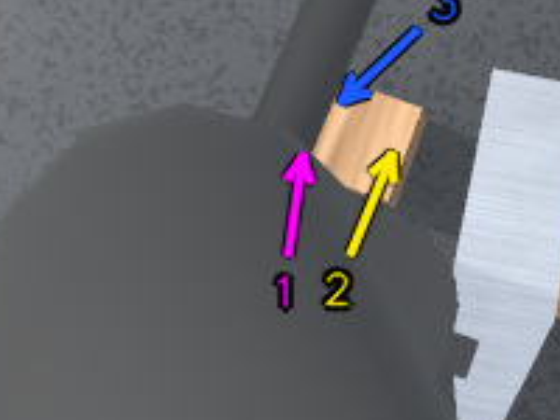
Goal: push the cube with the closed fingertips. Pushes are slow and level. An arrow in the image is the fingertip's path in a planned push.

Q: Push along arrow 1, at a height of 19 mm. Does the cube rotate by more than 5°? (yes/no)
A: yes

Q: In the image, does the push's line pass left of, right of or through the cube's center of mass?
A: Left of it

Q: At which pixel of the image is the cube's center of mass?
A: (362, 142)

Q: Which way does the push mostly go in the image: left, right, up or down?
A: up

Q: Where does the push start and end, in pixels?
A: From (288, 253) to (302, 156)
